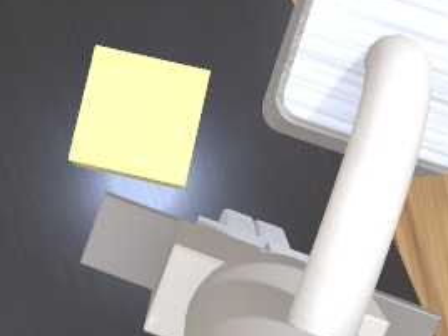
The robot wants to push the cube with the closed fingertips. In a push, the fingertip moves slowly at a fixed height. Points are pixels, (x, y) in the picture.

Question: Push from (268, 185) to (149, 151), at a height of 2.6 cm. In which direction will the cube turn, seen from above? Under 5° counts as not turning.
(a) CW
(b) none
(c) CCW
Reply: a
